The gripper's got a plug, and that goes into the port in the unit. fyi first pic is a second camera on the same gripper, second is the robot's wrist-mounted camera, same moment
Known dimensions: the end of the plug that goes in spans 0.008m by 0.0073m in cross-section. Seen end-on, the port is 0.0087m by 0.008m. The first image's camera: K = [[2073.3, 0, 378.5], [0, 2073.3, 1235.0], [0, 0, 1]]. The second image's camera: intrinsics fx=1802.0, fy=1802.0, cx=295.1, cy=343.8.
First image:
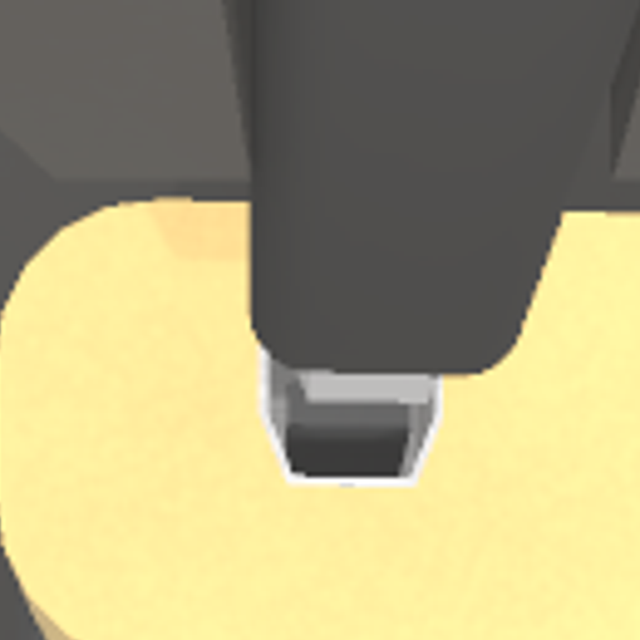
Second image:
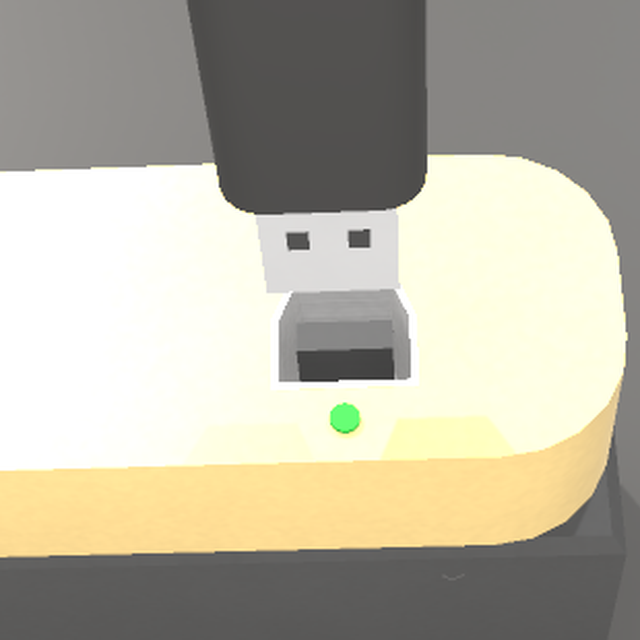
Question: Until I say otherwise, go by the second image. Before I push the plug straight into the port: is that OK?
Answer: Yes. It's lined up and straight, so guide it straight in.
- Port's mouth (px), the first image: (351, 399)
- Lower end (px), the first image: (367, 323)
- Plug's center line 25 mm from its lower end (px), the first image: (411, 57)
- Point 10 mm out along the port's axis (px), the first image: (362, 327)
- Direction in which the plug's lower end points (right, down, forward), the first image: [-0.07, -0.06, 1.00]
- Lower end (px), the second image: (332, 242)
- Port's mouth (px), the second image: (343, 329)
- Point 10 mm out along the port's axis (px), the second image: (337, 243)
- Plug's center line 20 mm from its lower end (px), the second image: (314, 24)
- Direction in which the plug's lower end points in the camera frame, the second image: [0.07, 0.51, 0.86]
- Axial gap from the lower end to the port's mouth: 10.2 mm
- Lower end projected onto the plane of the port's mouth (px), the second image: (340, 330)
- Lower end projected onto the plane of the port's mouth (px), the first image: (356, 397)
